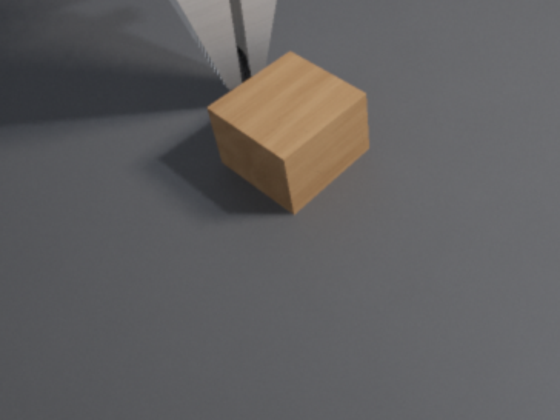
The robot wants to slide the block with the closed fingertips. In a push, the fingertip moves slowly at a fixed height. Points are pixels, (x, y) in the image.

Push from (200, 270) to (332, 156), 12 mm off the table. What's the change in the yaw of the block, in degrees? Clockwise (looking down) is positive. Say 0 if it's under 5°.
-51
